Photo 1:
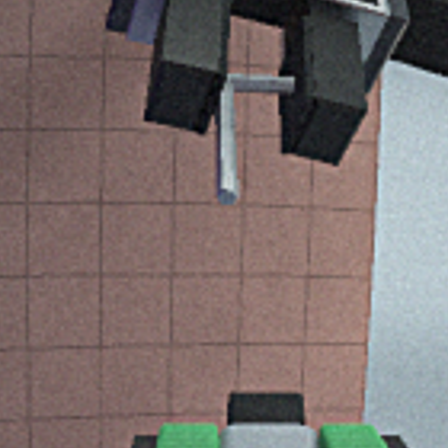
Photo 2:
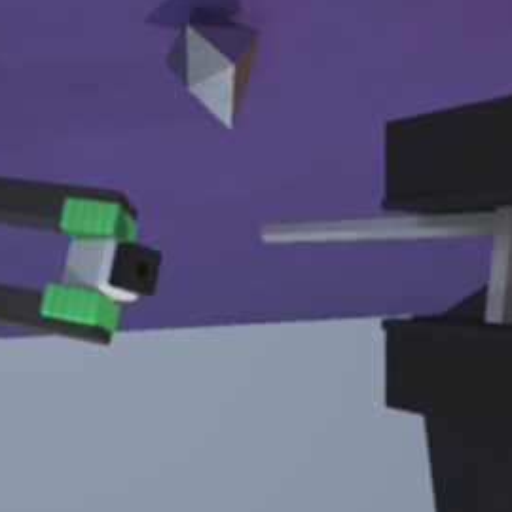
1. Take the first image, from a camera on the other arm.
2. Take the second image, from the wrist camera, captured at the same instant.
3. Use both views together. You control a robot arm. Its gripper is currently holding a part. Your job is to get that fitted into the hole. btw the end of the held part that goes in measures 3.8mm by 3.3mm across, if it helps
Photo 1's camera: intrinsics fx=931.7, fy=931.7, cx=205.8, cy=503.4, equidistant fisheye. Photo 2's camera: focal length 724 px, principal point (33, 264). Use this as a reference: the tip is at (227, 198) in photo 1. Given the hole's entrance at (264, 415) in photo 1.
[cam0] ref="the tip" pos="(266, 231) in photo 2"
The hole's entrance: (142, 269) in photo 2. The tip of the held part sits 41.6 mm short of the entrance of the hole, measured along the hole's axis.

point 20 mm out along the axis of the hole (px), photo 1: (259, 321)
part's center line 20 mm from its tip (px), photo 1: (225, 135)
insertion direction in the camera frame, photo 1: [0.00, 0.82, -0.57]
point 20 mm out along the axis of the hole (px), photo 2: (205, 269)
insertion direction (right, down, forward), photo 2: [-0.55, 0.00, 0.84]
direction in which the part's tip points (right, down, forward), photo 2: [-0.55, 0.00, 0.84]
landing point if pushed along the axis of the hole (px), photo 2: (119, 238)
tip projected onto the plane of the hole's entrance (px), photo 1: (231, 375)
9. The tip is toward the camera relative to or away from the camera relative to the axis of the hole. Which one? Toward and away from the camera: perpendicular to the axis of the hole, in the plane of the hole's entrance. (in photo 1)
toward
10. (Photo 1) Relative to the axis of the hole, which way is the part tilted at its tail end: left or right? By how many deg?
0.0°
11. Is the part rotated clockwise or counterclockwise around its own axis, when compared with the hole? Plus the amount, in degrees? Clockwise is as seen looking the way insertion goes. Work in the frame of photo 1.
Can't tell exactly from this view: probably between 16.0° clockwise and 20.0° counterclockwise. I'd look again from closer, or from another side.
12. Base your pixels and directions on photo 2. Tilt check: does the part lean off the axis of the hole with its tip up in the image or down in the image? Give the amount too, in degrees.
0.0°
